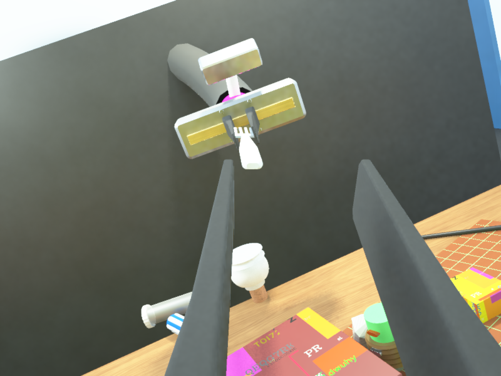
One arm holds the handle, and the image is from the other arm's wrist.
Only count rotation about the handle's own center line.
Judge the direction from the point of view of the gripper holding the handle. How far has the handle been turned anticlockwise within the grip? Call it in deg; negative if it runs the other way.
20
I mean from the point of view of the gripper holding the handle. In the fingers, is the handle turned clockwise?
No
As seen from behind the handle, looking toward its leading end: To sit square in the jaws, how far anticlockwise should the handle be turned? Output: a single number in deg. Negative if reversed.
-20
